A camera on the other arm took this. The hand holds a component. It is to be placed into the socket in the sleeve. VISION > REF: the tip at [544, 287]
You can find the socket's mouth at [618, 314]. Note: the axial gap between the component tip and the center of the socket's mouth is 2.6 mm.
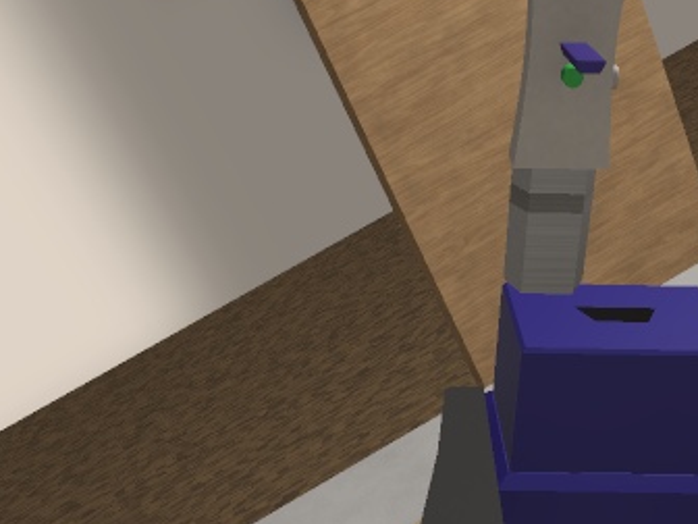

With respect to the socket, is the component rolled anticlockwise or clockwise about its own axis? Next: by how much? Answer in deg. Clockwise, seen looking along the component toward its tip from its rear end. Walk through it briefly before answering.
Across its tip, its midline runs from [505, 286] to [584, 288]
Matched to the socket, that would run from [505, 287] to [583, 288]
So it's rolled about 1° clockwise
Answer: Clockwise, 1°
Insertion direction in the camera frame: [-0.02, 0.87, 0.49]
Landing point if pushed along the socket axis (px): [542, 311]
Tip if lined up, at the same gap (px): [622, 291]
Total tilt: 1°
